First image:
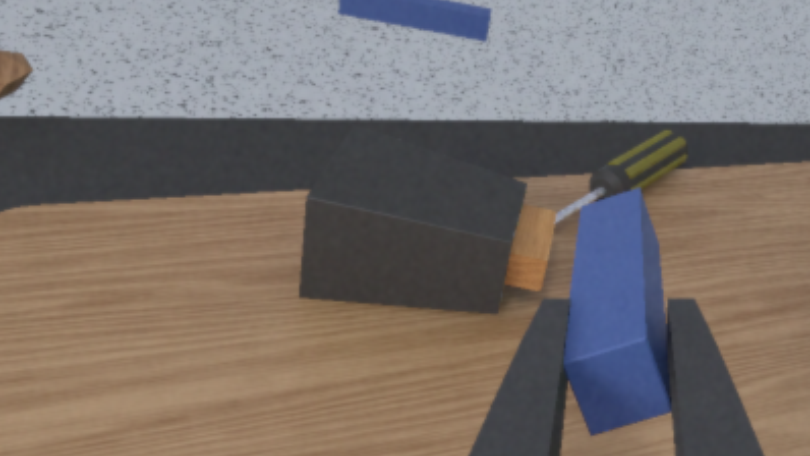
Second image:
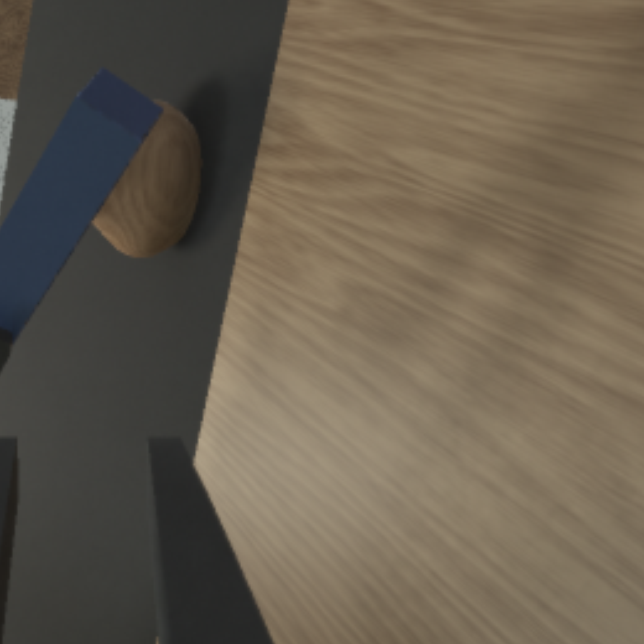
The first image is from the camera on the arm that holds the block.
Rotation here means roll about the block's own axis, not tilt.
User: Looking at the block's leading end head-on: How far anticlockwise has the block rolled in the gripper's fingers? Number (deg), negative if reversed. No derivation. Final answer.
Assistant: -19
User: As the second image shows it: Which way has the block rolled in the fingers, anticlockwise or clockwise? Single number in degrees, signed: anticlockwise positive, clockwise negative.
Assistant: -19
